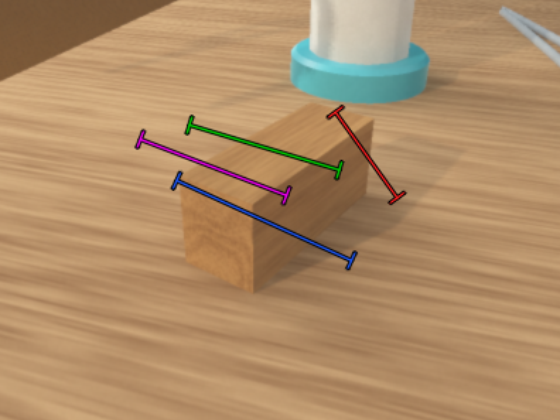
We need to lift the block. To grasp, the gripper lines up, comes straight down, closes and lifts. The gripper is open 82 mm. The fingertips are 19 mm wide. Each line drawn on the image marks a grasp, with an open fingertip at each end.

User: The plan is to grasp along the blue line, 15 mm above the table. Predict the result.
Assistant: It's held firmly, and lifts cleanly.
